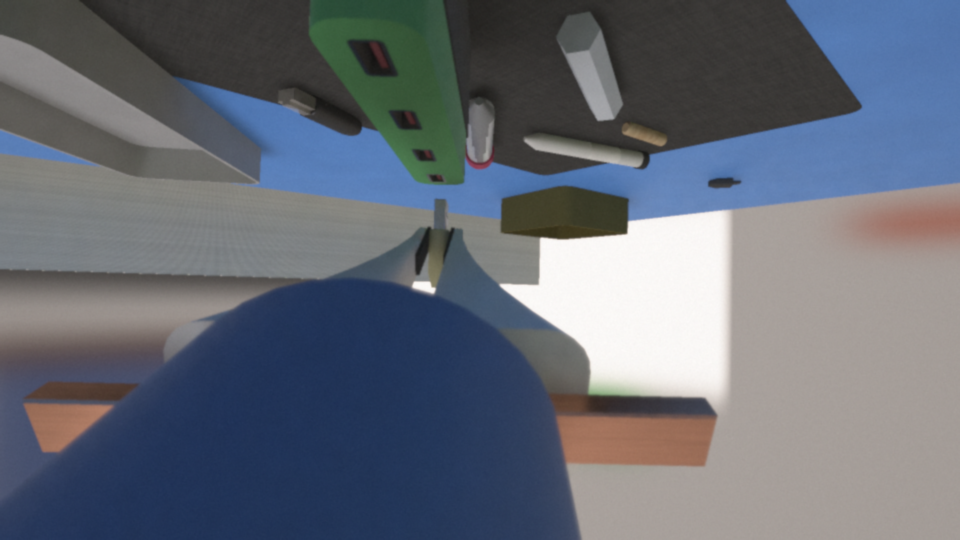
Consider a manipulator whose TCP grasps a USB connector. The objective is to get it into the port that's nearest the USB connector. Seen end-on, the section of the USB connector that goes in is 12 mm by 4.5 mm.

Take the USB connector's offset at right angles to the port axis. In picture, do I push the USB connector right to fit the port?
No

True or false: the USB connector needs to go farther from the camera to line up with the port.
False

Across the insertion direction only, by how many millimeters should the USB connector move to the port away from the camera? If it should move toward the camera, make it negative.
-4 mm

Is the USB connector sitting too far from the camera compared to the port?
Yes
